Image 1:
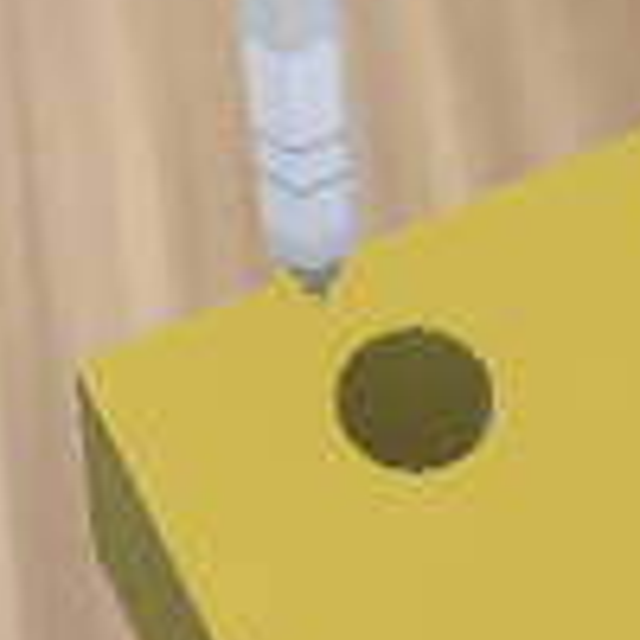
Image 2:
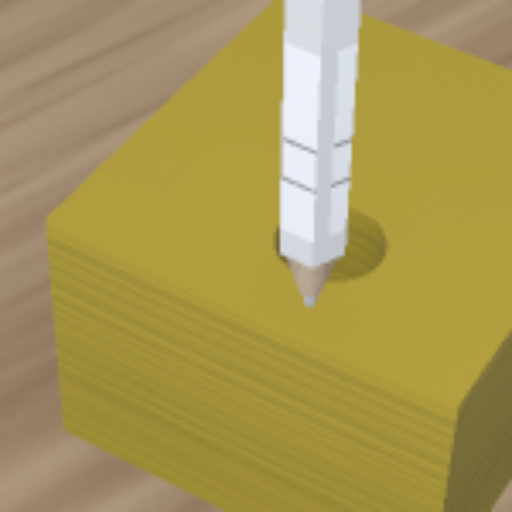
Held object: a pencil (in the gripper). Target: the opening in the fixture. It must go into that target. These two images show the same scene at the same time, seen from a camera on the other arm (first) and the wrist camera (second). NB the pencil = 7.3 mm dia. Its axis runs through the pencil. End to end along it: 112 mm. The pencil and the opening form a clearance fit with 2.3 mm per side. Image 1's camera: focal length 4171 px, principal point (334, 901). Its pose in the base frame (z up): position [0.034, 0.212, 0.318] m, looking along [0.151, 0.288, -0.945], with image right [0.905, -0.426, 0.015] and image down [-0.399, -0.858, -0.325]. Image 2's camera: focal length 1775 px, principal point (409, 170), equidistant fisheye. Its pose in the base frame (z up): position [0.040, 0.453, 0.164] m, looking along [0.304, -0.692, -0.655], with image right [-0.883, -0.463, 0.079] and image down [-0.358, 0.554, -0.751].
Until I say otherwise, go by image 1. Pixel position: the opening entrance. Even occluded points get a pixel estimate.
(414, 399)

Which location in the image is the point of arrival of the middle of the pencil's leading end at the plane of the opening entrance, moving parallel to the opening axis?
(319, 306)

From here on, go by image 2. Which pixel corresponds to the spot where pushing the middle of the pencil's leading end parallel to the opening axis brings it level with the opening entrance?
(309, 311)

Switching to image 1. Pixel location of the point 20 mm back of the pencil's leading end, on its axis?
(304, 153)

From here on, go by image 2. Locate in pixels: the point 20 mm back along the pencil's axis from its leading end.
(315, 167)

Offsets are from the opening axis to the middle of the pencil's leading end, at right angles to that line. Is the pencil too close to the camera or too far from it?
Too close

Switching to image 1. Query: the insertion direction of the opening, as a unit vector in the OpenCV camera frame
[-0.01, 0.33, 0.95]

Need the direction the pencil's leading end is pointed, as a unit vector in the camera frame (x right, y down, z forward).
[0.05, 0.38, 0.92]

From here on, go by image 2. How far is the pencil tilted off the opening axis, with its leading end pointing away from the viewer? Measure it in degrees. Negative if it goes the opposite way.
5.1

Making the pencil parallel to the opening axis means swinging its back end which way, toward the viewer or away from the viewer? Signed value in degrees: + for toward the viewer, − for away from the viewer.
-5.1

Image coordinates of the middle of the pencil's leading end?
(309, 304)

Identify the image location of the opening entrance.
(330, 242)

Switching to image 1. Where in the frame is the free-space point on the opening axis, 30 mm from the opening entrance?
(429, 205)

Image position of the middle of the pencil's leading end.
(319, 299)

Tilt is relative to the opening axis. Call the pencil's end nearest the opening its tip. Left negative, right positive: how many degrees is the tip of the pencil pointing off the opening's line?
3.8°

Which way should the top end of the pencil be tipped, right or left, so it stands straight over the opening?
It should be tipped right.
